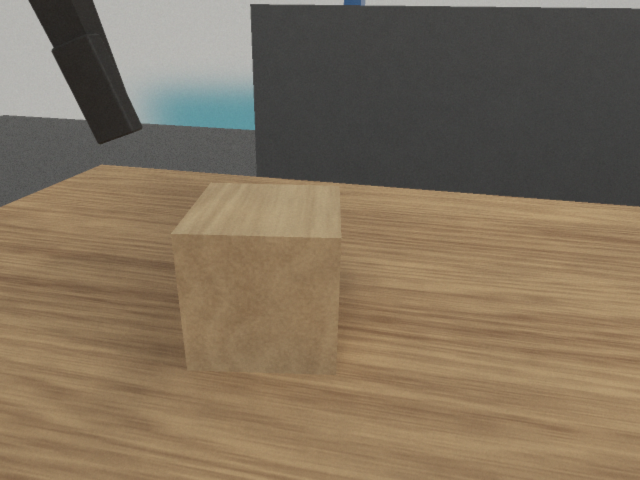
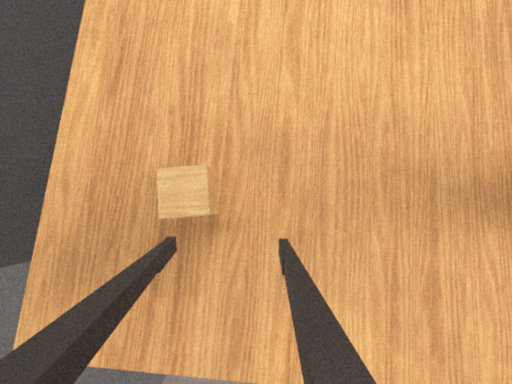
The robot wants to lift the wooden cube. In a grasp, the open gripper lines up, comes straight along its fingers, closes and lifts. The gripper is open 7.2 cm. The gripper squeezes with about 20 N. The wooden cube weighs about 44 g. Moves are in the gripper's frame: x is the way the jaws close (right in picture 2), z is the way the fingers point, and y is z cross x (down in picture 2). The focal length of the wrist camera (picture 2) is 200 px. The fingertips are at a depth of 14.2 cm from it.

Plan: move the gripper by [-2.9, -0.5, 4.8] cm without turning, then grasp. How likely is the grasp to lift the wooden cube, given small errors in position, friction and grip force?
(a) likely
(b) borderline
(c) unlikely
b

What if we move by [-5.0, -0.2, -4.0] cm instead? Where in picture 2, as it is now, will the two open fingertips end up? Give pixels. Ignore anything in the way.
[48, 276] and [187, 278]

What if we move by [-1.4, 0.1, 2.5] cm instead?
[172, 229] and [259, 231]
